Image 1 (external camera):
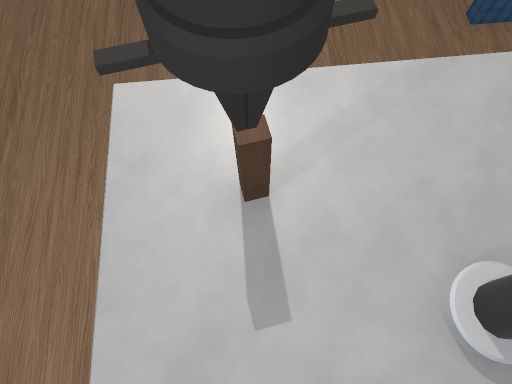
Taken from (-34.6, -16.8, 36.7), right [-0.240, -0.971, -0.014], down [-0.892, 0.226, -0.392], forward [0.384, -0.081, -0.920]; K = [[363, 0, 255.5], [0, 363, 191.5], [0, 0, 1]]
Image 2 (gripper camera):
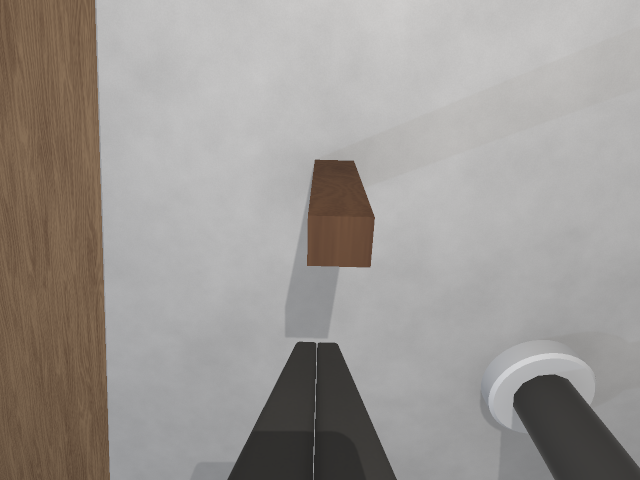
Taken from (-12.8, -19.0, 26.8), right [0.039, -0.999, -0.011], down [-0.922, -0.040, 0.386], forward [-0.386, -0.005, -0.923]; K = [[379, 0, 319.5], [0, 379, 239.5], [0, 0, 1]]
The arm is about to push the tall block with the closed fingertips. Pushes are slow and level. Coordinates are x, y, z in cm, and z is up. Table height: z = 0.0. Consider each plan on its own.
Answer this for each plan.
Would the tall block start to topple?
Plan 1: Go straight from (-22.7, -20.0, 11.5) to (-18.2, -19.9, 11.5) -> Yes
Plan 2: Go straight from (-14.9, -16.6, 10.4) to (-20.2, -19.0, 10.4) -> Yes
